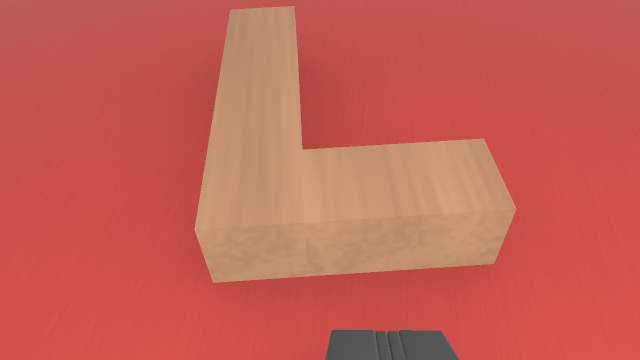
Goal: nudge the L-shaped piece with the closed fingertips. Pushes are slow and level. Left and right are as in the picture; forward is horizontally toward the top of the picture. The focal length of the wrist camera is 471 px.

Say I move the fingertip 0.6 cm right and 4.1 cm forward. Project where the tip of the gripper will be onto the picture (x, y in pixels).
(392, 211)

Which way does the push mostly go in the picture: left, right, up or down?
up

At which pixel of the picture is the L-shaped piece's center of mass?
(298, 140)

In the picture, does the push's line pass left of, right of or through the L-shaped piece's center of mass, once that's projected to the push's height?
Right of it

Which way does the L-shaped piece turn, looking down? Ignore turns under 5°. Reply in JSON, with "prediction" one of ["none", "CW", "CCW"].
{"prediction": "CCW"}
